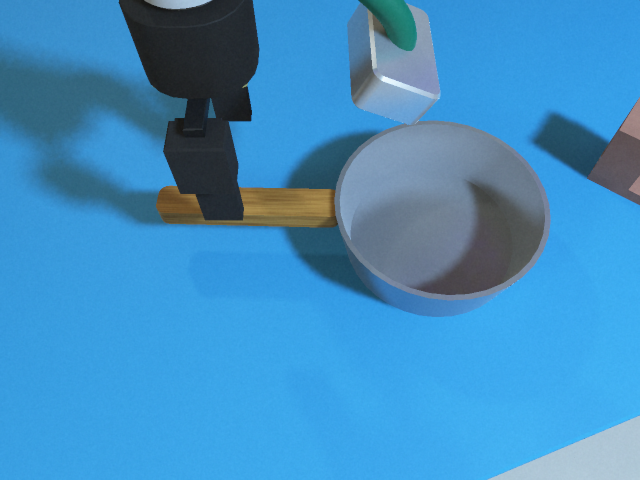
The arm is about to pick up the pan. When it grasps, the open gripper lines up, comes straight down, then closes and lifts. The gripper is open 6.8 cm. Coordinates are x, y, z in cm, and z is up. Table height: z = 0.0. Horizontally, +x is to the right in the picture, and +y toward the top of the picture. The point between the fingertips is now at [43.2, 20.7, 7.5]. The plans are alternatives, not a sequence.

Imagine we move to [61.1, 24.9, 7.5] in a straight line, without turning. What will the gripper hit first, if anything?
Nothing

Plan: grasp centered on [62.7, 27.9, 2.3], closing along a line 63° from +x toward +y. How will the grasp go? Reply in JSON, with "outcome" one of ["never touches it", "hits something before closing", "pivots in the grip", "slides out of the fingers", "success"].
{"outcome": "hits something before closing"}

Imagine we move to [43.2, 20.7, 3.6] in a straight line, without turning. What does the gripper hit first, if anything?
Nothing
